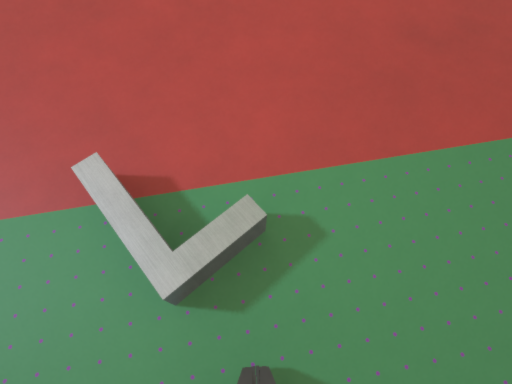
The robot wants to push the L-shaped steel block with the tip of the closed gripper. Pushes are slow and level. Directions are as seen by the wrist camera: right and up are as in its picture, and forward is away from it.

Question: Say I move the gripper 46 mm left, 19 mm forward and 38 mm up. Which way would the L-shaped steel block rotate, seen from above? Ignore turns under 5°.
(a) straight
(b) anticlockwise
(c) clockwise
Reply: c

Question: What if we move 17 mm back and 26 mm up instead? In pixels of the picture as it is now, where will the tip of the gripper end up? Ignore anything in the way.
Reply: (255, 331)

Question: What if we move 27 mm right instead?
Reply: (316, 371)

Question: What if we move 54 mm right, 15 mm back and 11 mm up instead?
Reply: (389, 366)

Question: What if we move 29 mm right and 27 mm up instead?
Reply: (318, 312)

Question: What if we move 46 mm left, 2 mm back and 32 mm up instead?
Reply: (151, 302)
